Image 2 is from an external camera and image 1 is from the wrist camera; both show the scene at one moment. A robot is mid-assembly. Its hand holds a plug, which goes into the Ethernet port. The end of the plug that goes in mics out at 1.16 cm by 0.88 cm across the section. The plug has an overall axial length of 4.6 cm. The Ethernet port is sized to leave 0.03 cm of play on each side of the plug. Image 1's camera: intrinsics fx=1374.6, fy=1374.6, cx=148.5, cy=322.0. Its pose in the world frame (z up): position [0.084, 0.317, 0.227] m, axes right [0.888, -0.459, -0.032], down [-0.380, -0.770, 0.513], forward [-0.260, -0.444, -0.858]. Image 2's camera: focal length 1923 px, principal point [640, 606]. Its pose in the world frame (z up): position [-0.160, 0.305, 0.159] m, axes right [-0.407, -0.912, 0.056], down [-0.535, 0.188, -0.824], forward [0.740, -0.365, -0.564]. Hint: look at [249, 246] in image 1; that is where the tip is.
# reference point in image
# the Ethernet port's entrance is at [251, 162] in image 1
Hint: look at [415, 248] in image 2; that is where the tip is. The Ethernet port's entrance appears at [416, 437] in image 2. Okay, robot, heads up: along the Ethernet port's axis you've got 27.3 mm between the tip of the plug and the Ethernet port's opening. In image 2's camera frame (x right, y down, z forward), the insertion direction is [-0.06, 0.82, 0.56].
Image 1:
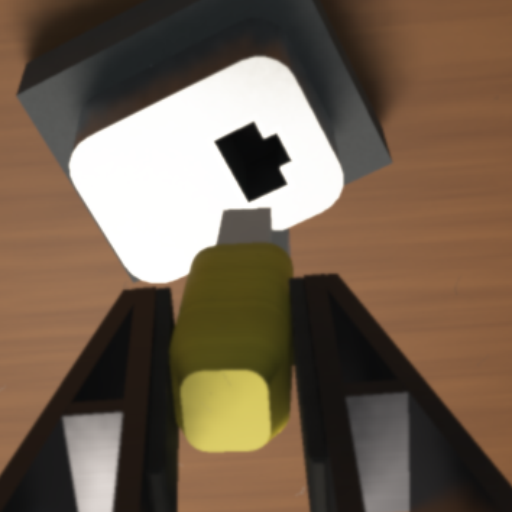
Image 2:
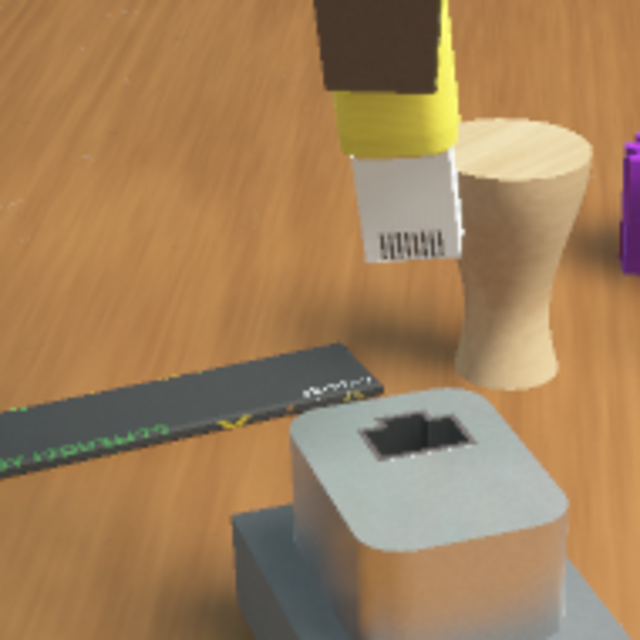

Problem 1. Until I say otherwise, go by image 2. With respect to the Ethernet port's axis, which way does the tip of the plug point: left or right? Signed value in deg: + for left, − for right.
-5.9
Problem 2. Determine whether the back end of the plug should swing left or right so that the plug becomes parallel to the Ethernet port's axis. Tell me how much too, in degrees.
5.9° right
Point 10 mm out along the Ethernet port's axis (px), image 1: [253, 190]
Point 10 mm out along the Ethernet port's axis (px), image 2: [416, 369]
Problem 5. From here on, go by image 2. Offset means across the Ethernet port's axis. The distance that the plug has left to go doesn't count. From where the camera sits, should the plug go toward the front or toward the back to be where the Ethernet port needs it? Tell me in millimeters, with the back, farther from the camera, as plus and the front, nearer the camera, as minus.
+1.0 mm
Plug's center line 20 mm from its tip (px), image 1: [240, 308]
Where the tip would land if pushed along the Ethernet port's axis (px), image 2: [417, 441]
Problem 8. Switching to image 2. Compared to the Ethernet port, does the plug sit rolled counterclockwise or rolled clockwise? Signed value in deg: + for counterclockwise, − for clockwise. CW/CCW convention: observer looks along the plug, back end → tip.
-22.6
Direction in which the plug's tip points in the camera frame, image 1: [0.12, -0.43, 0.89]
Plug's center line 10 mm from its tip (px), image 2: [405, 174]
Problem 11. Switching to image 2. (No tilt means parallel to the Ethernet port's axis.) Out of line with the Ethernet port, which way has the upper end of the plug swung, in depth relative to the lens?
Toward the lens
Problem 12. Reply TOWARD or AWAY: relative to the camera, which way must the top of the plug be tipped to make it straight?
AWAY
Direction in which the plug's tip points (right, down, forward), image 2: [0.04, 0.77, 0.63]
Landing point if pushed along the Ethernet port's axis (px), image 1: [244, 163]
